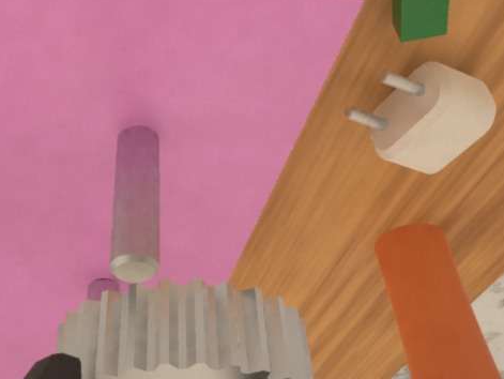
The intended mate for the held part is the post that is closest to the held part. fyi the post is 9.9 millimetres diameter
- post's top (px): x=134, y=272
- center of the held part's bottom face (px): x=182, y=337
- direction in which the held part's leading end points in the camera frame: [-0.02, -0.69, 0.72]
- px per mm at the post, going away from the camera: 2.7
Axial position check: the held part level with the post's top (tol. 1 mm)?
no
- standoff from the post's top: 15 mm
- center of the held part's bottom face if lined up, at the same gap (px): x=131, y=353
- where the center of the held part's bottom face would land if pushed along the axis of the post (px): x=179, y=255
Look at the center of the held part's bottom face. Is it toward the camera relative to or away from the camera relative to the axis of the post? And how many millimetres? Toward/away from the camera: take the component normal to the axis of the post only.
toward, 6 mm
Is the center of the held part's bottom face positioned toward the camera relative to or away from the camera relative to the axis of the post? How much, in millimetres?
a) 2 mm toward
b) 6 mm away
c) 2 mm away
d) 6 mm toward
d
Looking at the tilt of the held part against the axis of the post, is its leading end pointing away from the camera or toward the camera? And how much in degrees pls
toward, 2°
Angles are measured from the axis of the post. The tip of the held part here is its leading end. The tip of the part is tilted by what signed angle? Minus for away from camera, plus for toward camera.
+2°
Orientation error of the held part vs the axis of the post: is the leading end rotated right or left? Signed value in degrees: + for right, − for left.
1
